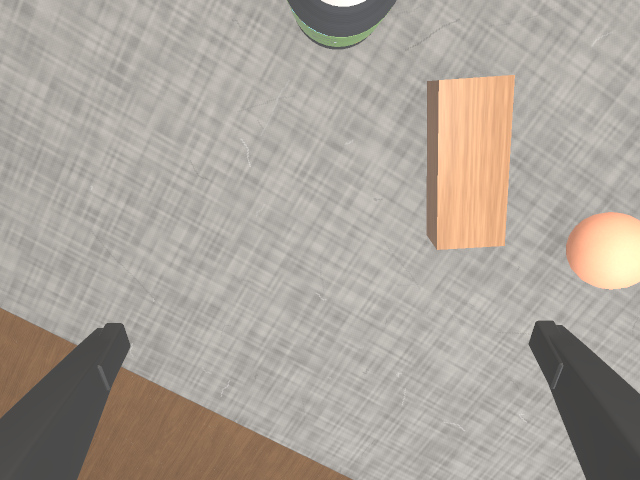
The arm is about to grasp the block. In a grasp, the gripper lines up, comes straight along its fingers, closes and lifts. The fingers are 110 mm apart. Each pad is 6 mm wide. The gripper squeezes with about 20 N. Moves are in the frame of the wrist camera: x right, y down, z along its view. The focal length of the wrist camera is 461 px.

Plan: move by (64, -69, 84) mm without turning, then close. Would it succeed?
Yes

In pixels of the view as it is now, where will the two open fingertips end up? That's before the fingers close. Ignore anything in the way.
(343, 145) and (586, 142)
